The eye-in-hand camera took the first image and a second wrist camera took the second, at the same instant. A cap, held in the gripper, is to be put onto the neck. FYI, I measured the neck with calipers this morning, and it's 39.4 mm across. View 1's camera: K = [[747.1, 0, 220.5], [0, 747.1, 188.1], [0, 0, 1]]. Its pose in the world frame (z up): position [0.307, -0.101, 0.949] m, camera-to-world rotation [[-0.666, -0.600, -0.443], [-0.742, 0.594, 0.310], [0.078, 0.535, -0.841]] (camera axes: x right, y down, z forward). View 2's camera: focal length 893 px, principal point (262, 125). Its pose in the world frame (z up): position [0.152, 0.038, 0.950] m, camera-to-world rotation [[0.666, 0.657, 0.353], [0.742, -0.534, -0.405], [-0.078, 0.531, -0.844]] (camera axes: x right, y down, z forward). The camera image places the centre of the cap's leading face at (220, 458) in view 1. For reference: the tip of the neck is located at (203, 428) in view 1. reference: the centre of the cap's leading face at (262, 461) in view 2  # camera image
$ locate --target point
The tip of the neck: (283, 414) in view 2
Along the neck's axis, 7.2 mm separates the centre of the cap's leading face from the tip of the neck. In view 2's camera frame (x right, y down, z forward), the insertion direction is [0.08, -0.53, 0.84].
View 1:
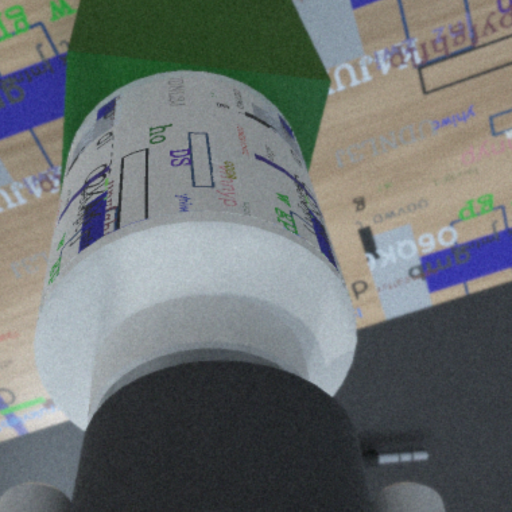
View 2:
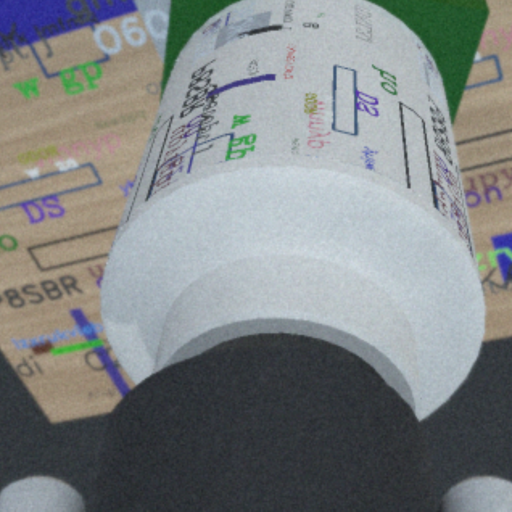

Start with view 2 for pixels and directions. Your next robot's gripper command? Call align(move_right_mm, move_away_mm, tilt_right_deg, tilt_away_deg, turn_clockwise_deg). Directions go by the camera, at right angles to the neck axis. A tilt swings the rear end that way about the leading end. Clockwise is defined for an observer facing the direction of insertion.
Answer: align(2.4, -1.3, -4, 0, 0)
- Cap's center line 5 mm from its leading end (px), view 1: (220, 485)
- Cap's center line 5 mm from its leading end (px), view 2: (262, 493)
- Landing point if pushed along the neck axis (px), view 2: (266, 418)
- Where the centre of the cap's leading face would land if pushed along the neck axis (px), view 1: (217, 423)
